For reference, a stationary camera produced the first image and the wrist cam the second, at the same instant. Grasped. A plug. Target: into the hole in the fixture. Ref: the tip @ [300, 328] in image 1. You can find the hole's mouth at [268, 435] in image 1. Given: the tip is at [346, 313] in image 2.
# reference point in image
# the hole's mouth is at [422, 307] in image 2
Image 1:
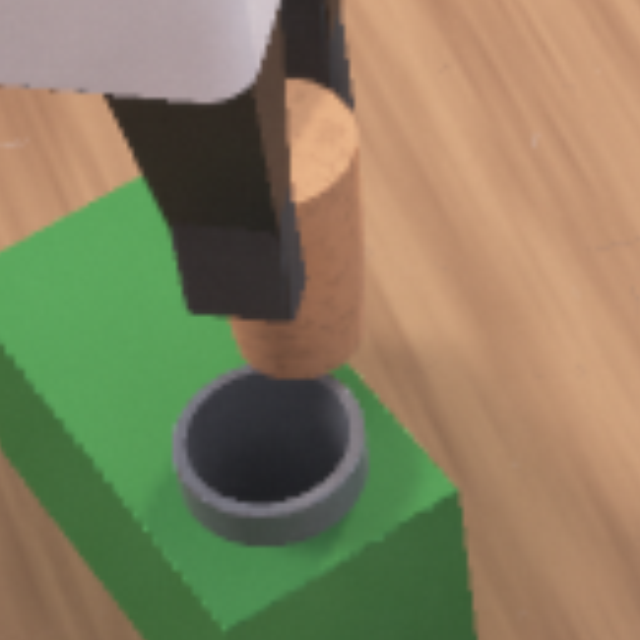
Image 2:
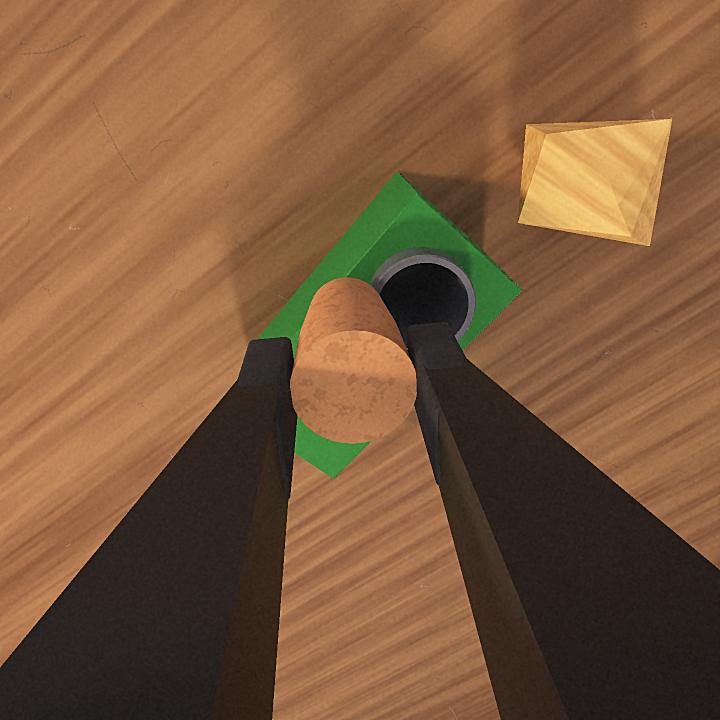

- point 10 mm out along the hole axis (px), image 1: [260, 395]
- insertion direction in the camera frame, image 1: [0.04, 0.66, 0.75]
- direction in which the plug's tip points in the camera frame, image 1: [0.04, 0.66, 0.75]
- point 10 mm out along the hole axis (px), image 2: [428, 321]
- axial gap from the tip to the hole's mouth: 0 mm
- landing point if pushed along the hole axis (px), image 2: [346, 313]
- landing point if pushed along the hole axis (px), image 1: [300, 329]

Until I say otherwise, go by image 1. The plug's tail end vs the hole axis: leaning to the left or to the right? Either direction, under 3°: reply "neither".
neither

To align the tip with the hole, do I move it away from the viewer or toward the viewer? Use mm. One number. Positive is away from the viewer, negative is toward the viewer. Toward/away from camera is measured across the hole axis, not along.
-19

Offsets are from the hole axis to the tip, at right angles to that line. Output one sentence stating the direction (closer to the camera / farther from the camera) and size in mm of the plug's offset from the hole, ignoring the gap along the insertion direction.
The plug is 19 mm farther from the camera.

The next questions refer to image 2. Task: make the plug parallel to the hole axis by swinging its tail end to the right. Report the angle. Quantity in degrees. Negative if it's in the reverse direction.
0.0
